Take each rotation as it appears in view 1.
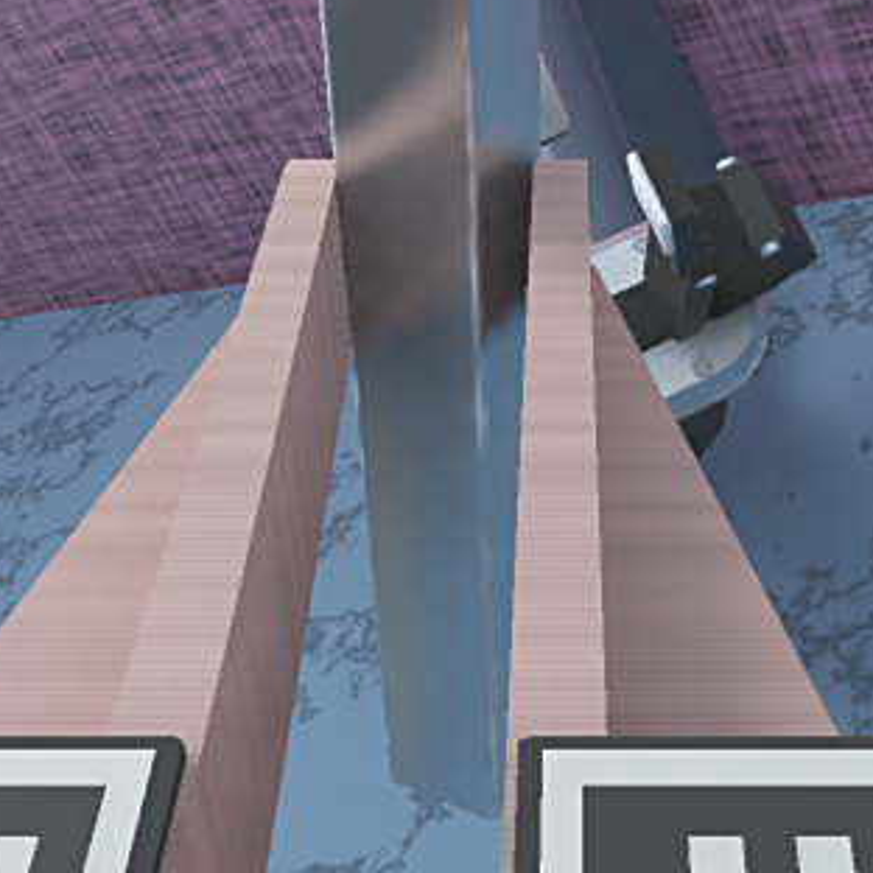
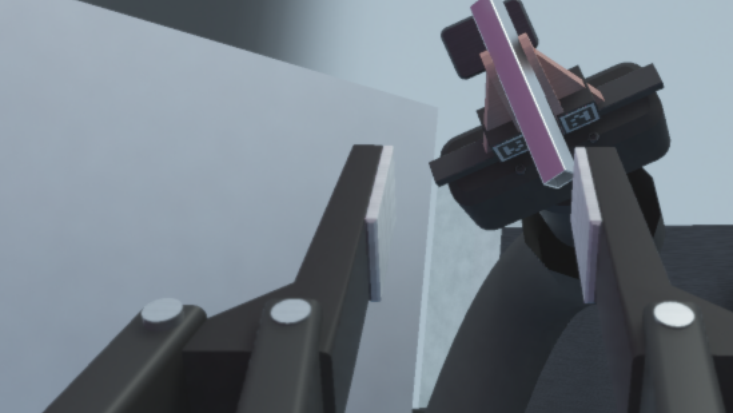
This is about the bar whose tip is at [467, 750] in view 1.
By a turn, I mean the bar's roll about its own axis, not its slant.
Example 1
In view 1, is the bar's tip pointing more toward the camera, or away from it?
Away

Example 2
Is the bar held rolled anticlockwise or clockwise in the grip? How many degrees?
22.2 degrees clockwise
